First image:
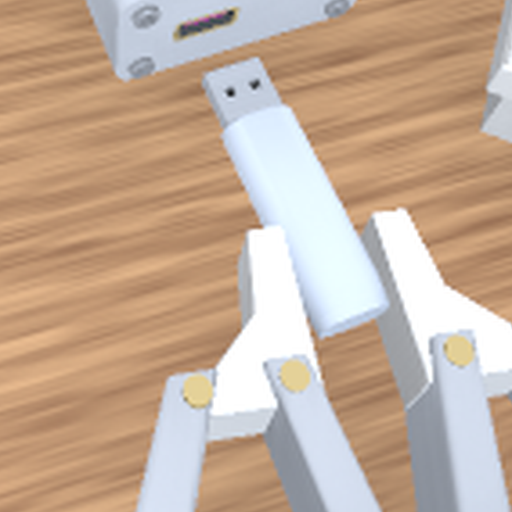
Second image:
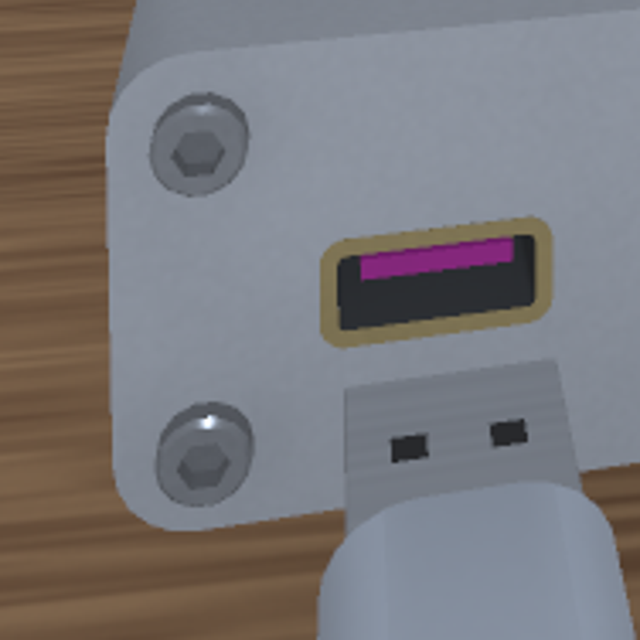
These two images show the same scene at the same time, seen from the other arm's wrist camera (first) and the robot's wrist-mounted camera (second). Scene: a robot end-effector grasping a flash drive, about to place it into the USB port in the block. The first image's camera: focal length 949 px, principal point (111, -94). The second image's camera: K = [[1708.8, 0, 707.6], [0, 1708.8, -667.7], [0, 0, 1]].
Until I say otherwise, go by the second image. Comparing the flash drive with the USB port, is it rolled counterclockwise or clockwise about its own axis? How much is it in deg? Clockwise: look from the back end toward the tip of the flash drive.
0 degrees

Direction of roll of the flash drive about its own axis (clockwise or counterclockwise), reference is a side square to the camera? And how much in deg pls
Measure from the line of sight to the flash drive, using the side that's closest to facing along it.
Clockwise, 5 degrees

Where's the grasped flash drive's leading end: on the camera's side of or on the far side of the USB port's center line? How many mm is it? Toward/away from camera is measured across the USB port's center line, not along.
0.0 mm

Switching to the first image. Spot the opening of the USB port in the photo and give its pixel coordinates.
(206, 23)

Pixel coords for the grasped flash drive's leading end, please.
(229, 69)

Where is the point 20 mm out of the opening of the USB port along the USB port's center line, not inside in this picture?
(246, 105)

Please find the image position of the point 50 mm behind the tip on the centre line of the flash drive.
(351, 313)

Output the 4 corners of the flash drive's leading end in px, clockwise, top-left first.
(203, 72), (258, 55), (255, 66), (201, 84)

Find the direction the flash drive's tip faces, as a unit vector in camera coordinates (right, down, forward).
[-0.34, -0.73, 0.59]

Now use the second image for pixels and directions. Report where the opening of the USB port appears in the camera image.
(437, 281)

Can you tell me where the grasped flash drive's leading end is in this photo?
(451, 407)

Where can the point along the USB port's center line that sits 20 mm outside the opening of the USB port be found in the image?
(462, 519)

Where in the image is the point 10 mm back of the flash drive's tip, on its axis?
(465, 541)

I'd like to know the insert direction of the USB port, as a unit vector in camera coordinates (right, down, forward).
[-0.22, -0.08, 0.97]

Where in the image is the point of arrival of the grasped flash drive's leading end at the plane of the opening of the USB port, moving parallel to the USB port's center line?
(438, 280)

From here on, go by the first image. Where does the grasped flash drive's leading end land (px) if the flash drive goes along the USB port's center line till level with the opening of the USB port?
(206, 23)
